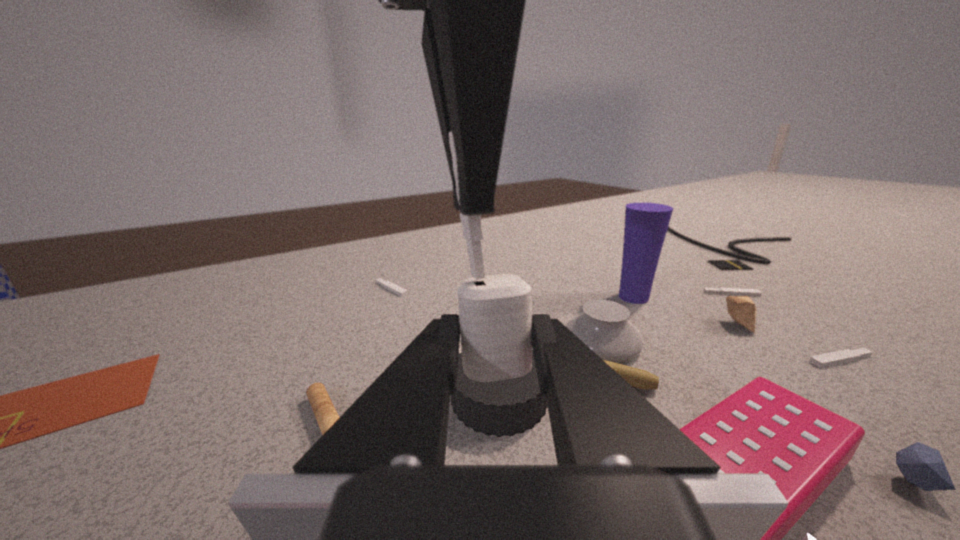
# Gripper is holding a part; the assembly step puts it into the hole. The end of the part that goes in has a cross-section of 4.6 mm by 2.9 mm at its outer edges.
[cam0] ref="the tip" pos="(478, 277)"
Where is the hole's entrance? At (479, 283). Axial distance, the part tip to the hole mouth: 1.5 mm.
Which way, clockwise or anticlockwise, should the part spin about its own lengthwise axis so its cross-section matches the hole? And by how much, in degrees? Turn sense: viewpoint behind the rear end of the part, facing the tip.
Hard to tell from this view: probably between 25.0° clockwise and 7.0° anticlockwise. I'd look again from closer, or from another side.
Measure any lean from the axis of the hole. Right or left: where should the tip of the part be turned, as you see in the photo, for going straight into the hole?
left
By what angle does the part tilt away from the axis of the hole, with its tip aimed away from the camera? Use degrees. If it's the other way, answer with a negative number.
3.8
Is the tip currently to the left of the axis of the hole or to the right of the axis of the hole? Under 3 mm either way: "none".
none
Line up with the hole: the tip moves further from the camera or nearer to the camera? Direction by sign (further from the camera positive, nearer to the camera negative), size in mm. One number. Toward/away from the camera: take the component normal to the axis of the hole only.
-1.9
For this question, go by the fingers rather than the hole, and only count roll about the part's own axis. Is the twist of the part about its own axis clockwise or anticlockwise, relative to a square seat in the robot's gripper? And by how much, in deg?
Hard to tell from this view: probably between 6.0° anticlockwise and 38.0° anticlockwise. I'd look again from closer, or from another side.
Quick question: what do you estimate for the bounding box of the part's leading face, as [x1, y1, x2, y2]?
[471, 273, 485, 280]
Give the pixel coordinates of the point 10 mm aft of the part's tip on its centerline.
(474, 246)
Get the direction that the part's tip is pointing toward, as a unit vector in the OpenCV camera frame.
[0.12, 0.93, 0.33]
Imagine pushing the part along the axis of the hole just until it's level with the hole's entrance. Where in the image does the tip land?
(478, 281)
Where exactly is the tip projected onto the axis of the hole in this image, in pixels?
(479, 278)
